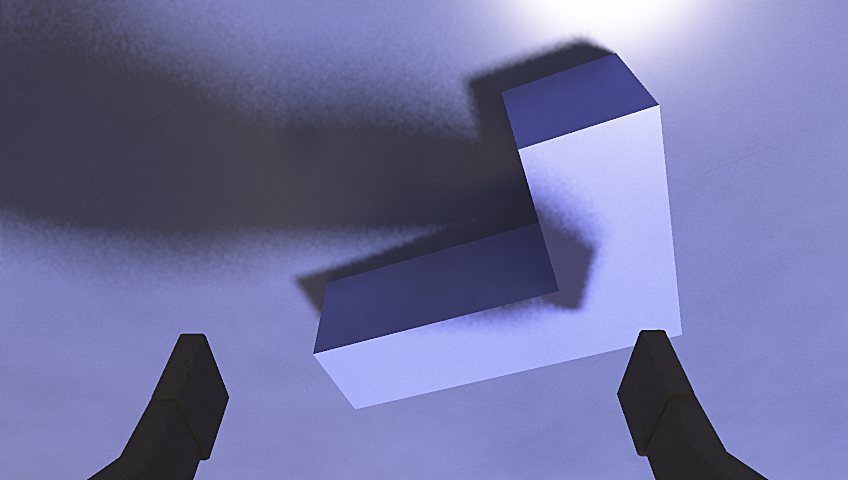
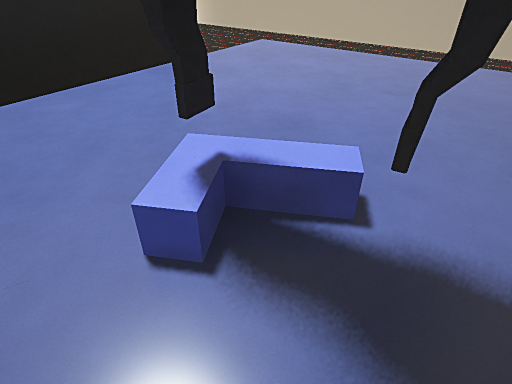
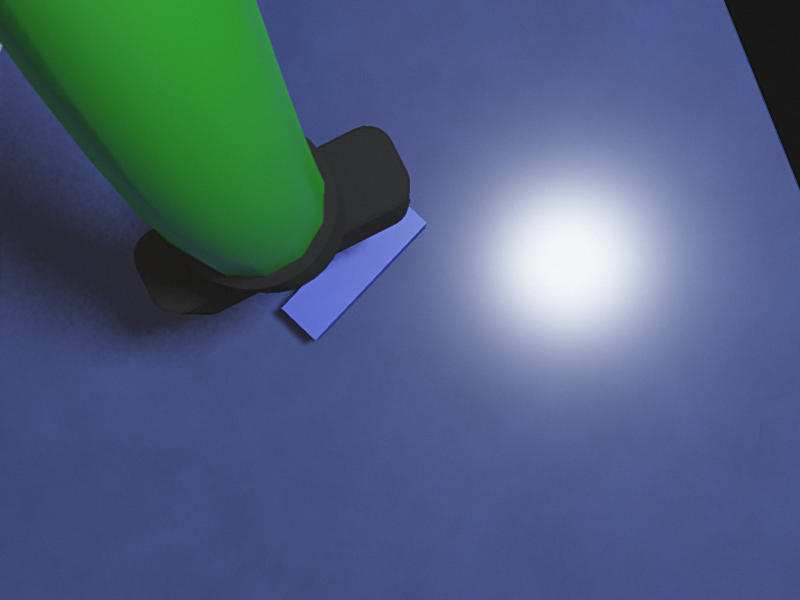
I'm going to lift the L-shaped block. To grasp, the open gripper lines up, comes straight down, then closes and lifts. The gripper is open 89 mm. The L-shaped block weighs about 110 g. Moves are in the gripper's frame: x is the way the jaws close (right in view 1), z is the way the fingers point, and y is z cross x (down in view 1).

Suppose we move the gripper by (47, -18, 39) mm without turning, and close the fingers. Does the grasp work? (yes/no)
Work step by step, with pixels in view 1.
Open fingertips: (431, 196) and (780, 194)
Their height above the table: 14 mm
Way in: clear.
The fingers overlap it by 15 mm from their tips.
Width at the pads: 35 mm
Once gripped, the pads press on it head-on.
Weight: about 110 g
Center of mass: (515, 271), 31 mm horizontally from the middle of where it's gripped
The pads can hold that.
Answer: yes

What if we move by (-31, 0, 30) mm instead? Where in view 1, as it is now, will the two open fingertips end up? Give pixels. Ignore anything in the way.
(133, 275) and (474, 273)

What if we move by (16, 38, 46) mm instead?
(335, 325) and (604, 323)

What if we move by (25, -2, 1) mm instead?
(331, 354) and (740, 351)
